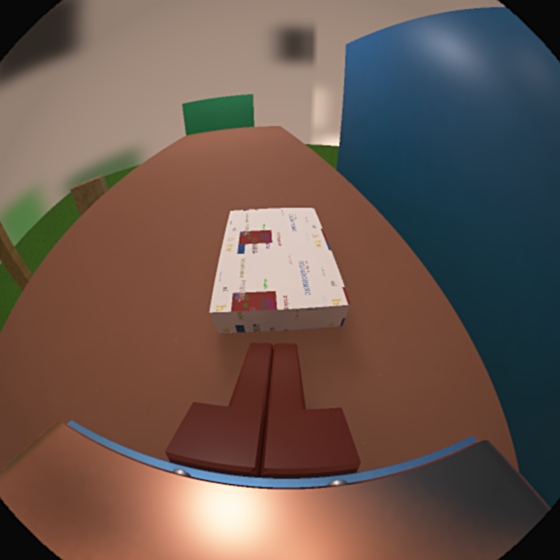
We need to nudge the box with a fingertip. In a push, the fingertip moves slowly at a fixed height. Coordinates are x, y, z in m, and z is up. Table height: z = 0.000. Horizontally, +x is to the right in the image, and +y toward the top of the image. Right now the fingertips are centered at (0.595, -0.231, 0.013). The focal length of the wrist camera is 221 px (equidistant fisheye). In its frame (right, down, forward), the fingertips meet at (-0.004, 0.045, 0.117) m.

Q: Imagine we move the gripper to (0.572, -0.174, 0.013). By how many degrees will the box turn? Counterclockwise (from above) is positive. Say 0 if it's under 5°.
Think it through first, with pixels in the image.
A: The push goes from (273, 361) to (242, 286).
In the image, it goes mostly up.
The center of mass is at (275, 256).
The push's line passes left of the center of mass.
Pushing up, left of the center of mass, turns it clockwise.
Answer: -15

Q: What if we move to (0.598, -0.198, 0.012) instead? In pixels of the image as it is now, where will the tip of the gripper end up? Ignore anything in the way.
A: (278, 315)

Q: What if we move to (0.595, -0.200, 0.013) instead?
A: (273, 316)

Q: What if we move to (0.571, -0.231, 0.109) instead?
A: (168, 195)
